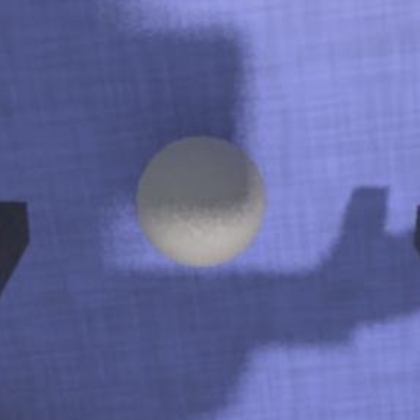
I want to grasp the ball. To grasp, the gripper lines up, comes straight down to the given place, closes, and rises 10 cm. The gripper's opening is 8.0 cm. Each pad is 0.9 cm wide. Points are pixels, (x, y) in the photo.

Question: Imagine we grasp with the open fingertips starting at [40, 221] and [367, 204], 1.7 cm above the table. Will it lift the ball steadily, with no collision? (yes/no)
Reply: yes
